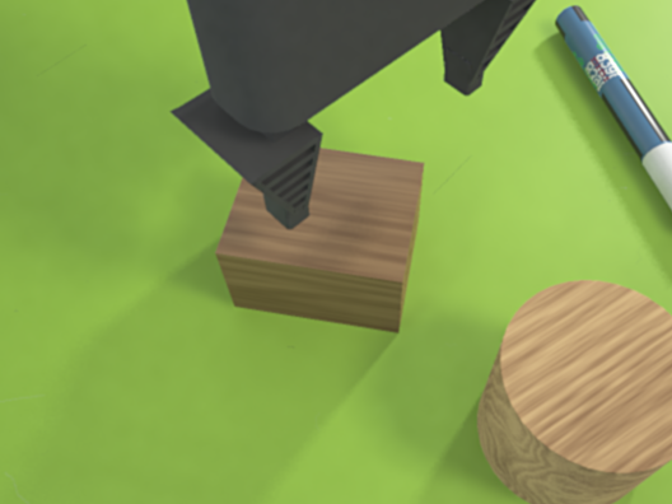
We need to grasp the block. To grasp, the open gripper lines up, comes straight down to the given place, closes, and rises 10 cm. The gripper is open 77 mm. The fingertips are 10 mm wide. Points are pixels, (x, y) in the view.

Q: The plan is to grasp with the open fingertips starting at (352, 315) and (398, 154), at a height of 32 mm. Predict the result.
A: It's held firmly, and lifts cleanly.
